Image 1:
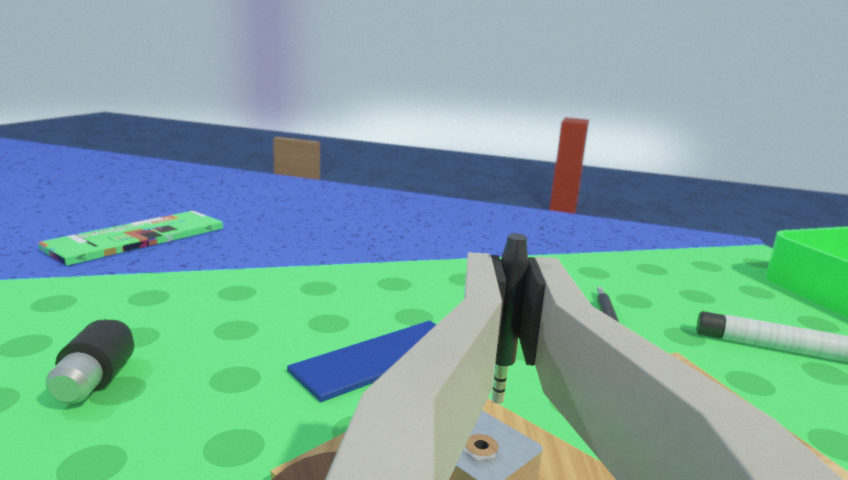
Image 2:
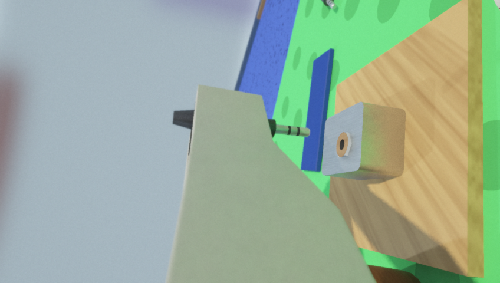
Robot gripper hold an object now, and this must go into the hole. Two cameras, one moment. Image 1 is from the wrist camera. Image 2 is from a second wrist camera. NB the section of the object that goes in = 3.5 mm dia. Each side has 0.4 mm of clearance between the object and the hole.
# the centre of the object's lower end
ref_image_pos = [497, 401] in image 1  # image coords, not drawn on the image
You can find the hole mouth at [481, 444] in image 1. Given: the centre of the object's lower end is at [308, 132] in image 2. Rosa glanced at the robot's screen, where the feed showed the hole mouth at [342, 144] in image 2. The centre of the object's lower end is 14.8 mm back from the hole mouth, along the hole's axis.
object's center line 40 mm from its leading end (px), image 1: [513, 271]
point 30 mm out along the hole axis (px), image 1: [491, 352]
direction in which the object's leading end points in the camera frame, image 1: [-0.05, 0.92, 0.38]
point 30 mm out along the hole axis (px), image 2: [267, 133]
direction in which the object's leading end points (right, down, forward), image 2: [0.97, 0.10, 0.24]
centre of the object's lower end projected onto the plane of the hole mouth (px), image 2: [345, 138]
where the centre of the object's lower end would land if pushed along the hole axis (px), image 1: [492, 445]

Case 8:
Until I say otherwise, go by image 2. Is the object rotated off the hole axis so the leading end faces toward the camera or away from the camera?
away

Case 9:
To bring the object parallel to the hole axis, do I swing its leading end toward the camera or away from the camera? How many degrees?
toward, 3.1 degrees

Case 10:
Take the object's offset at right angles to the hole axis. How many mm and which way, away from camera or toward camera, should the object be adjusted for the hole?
1.8 mm away from the camera.

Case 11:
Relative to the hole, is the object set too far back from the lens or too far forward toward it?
Too far forward toward the lens, 1.8 mm.

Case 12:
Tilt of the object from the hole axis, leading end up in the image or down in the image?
up

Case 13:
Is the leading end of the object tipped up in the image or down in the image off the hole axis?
up

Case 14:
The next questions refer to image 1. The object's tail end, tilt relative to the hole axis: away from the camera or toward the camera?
toward

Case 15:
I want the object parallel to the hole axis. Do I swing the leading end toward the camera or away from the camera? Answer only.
toward
